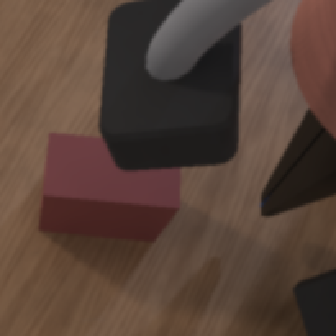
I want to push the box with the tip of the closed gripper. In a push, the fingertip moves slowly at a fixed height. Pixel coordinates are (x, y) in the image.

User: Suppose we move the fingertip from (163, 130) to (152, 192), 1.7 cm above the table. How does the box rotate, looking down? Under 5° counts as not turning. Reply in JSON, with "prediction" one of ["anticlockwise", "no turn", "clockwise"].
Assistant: {"prediction": "clockwise"}
